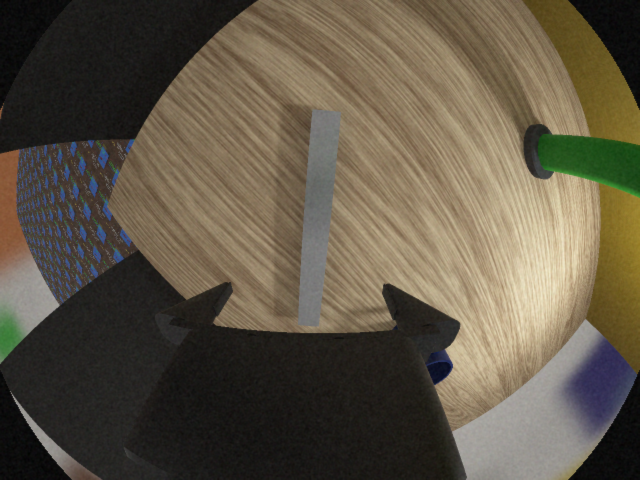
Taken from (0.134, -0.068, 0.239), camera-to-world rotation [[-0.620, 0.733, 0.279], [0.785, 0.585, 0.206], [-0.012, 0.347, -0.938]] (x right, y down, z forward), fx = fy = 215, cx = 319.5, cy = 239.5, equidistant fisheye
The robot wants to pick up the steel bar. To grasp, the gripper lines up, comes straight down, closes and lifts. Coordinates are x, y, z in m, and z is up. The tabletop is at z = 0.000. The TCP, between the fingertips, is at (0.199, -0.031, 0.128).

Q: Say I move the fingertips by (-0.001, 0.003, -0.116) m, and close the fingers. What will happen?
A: It's held firmly, and lifts cleanly.

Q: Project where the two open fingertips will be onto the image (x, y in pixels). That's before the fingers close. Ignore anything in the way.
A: (272, 232) and (358, 232)
